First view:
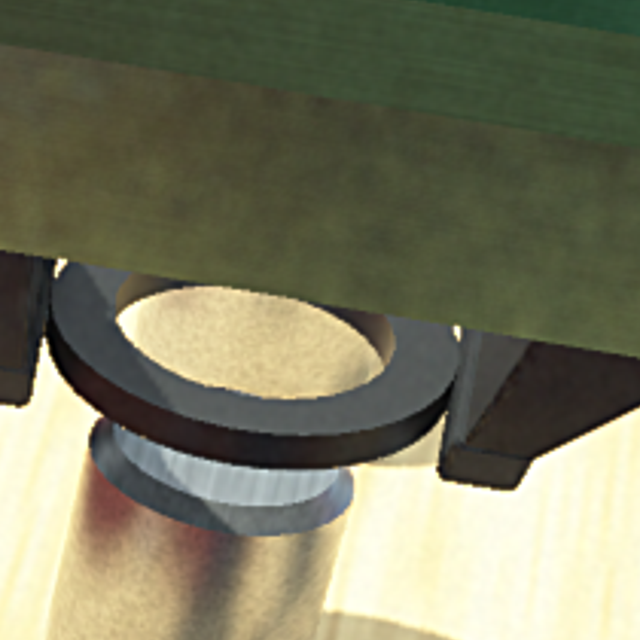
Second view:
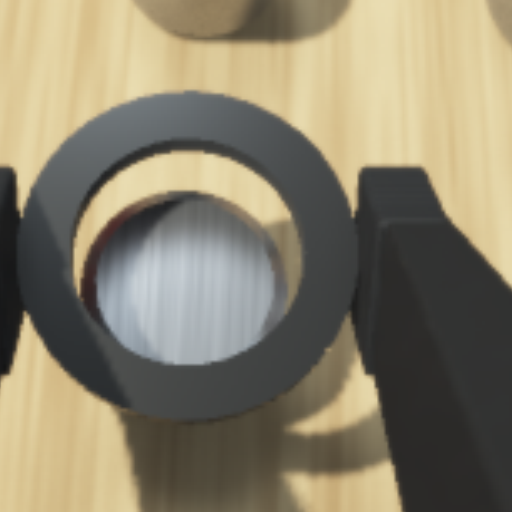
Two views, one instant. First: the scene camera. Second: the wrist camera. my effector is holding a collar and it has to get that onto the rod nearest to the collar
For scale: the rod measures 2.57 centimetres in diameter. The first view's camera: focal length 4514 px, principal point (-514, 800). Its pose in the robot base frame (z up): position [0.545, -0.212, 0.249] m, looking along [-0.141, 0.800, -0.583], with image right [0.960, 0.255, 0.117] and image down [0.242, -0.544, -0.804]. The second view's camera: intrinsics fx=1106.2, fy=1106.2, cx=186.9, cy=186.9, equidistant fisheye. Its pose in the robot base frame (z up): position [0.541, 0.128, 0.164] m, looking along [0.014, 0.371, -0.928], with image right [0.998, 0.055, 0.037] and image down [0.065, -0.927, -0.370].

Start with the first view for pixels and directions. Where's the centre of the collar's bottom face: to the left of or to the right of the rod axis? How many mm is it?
0.0 mm
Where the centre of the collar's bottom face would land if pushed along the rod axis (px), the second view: (184, 282)
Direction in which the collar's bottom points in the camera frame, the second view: [0.00, 0.33, 0.94]
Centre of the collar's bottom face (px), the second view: (187, 258)

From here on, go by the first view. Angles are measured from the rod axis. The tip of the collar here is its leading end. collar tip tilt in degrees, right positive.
2

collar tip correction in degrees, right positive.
-2
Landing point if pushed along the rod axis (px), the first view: (225, 444)
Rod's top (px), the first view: (226, 444)
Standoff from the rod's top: 9.4 mm

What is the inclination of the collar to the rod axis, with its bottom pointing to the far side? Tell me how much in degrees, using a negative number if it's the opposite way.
2

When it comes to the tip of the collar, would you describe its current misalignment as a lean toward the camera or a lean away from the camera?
Away
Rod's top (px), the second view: (184, 282)
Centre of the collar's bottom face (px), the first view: (246, 359)
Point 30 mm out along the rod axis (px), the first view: (296, 165)
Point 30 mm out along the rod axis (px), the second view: (195, 192)
